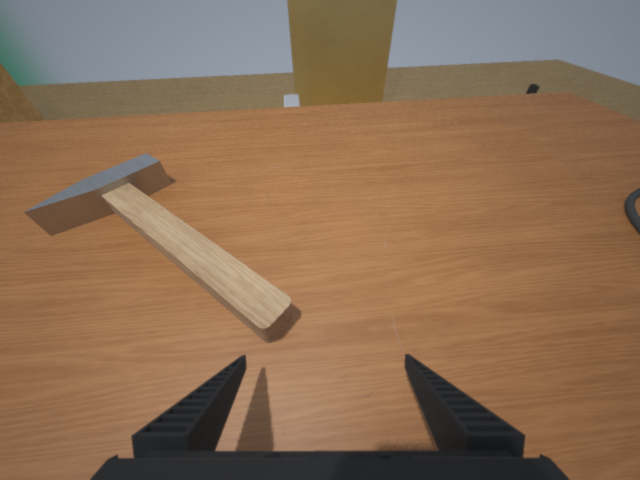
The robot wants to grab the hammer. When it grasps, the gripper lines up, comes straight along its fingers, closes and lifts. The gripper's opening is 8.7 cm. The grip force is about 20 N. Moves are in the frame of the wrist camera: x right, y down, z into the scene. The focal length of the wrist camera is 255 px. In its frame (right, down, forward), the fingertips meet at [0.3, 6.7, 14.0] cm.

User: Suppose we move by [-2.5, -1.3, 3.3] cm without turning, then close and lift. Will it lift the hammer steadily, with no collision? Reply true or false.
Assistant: false

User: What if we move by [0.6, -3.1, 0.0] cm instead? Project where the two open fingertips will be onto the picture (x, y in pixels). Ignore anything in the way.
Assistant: [257, 305] and [416, 304]

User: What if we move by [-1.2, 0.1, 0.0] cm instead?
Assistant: [225, 363] and [383, 362]
